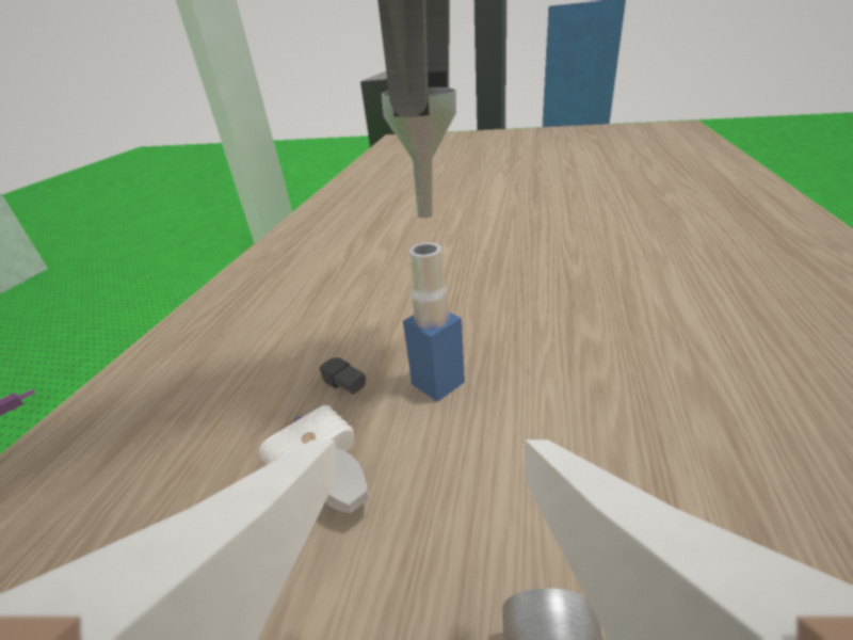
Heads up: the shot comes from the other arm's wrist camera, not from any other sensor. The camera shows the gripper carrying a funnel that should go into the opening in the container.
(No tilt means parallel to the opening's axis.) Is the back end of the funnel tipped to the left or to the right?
right

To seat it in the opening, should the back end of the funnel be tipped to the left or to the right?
left

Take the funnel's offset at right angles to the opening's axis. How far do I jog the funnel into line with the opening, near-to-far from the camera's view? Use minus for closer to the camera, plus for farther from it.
-2 mm

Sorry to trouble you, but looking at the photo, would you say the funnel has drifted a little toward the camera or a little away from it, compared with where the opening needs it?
away

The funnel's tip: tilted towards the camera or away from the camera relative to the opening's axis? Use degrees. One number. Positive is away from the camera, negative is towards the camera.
-1

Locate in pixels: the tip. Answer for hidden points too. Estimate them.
(424,215)

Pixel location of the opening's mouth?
(425,249)

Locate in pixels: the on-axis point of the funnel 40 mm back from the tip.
(421,140)

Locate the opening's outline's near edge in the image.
(425,254)

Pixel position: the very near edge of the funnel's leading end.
(425,218)

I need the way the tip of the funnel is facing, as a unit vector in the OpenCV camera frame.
[0.04, 0.84, 0.55]

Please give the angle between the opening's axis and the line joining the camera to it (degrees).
65°

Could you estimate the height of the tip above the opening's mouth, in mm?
19 mm

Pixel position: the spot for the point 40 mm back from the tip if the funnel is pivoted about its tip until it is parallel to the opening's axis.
(418,140)

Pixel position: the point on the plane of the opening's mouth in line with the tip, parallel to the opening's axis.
(427,247)
